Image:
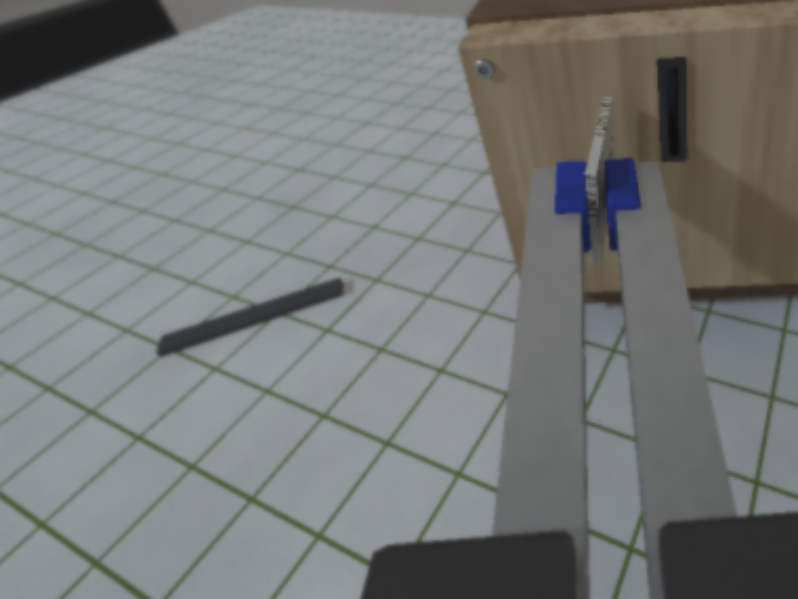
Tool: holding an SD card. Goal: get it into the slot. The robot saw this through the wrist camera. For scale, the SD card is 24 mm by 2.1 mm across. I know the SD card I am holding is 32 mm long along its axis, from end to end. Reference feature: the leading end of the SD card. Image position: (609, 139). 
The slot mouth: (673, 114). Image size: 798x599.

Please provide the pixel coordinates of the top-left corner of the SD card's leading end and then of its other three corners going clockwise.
(603, 96), (612, 96), (614, 178), (606, 178)

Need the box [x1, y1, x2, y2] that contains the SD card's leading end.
[603, 96, 614, 178]

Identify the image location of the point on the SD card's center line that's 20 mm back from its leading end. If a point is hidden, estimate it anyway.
(600, 187)

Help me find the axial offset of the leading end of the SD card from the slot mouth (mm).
2.8

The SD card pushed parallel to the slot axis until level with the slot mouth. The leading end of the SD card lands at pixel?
(609, 133)

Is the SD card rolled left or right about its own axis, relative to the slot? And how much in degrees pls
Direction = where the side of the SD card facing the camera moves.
3° right

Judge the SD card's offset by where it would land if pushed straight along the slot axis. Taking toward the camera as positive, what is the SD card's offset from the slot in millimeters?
-4.9 mm
